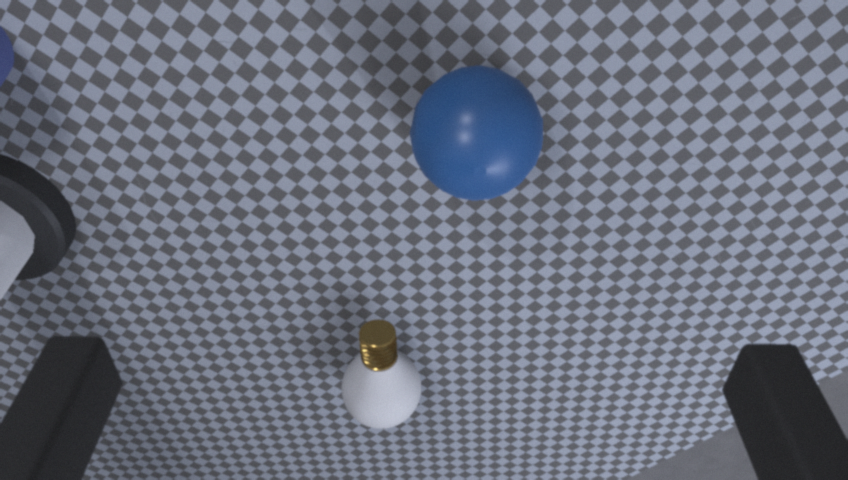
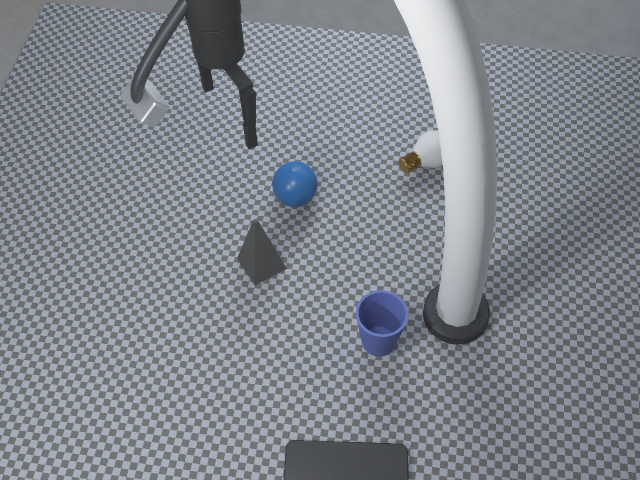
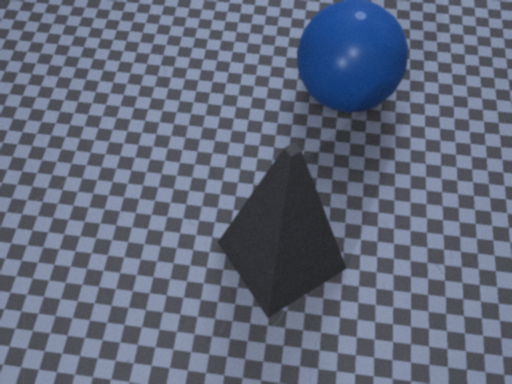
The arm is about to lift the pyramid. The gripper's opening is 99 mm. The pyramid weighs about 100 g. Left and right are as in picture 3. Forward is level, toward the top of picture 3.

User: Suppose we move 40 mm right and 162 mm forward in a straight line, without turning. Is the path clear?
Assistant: Yes
